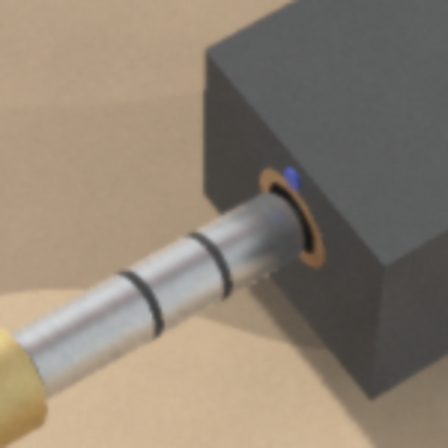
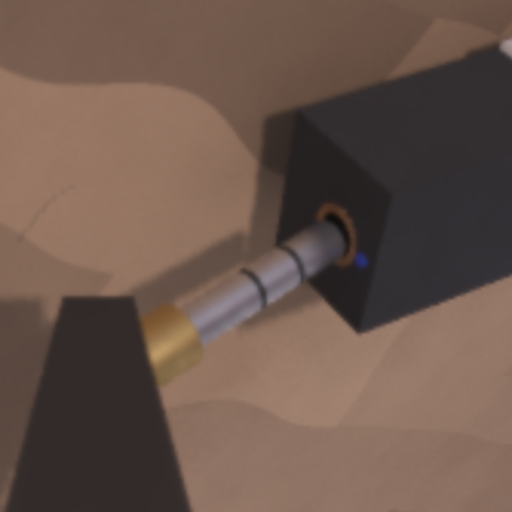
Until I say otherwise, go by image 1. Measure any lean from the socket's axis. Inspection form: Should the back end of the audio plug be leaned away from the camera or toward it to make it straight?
The back end should be leaned 11° away from the camera.

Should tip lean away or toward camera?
toward

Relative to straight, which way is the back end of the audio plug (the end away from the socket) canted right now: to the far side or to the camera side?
Camera side
